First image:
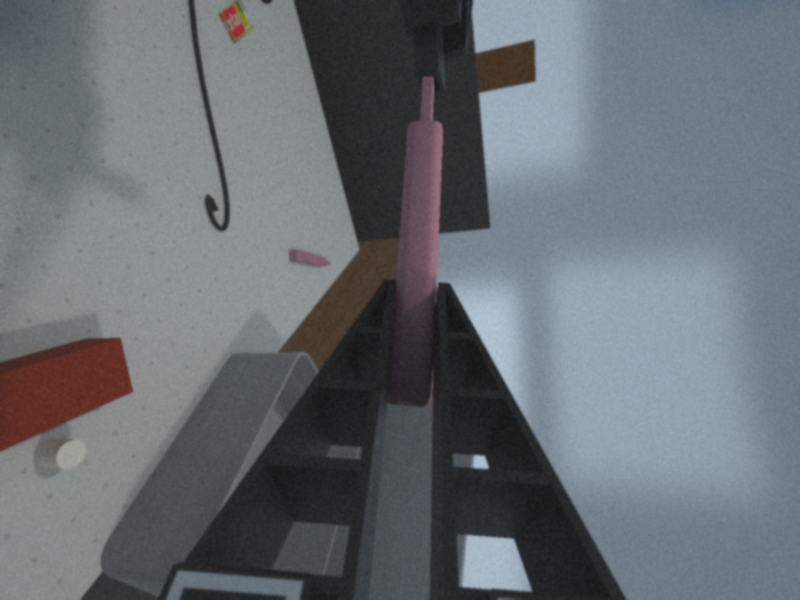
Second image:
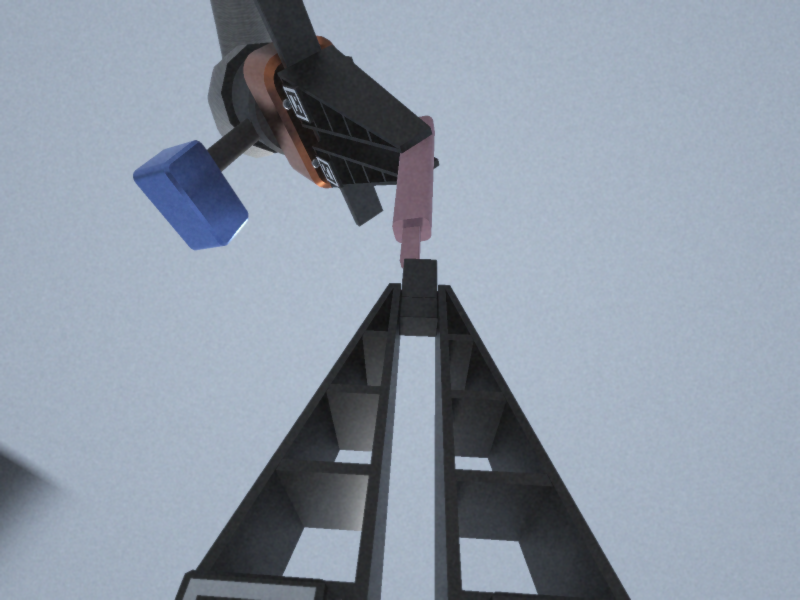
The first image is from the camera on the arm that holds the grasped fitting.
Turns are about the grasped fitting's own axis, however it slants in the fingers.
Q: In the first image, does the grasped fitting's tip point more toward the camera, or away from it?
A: Away
